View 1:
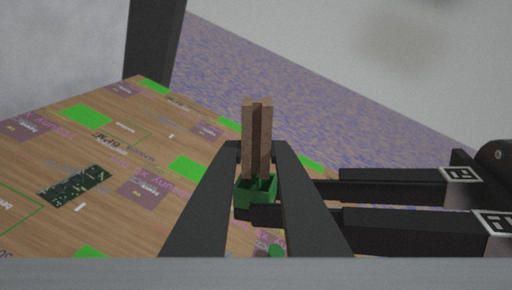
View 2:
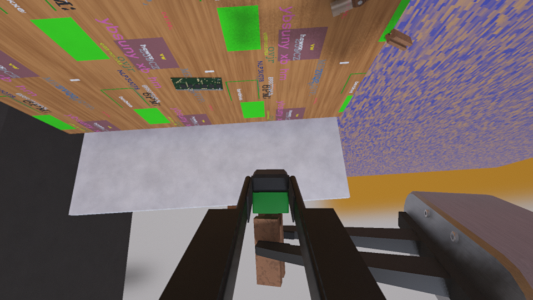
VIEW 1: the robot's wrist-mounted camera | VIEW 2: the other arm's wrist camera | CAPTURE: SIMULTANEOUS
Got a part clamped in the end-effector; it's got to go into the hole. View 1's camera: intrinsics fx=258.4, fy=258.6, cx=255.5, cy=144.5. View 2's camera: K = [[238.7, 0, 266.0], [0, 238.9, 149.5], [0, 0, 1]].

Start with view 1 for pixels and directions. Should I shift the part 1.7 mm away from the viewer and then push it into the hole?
Not yet. That move goes the wrong way. Tilt the part's rear end 3 deg away from the viewer, pivoting on its tip. Twist it 14 deg clockwise, as seen from its rear end. Shift the part 1.7 mm toward the viewer. Then guide it straight in.

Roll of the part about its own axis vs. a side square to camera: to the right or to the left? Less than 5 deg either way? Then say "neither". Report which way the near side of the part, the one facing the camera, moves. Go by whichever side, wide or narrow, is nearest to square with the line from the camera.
neither
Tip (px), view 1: (255, 171)
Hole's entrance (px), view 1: (255, 180)
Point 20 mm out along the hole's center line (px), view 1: (255, 150)
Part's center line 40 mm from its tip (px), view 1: (257, 107)
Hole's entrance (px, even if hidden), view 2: (270, 207)
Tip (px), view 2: (268, 215)
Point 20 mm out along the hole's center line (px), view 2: (271, 237)
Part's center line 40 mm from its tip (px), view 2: (271, 274)
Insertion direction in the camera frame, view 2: [-0.01, -1.00, -0.08]
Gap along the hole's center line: 5.3 mm
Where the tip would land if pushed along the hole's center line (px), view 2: (268, 207)
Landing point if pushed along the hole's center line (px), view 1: (255, 179)
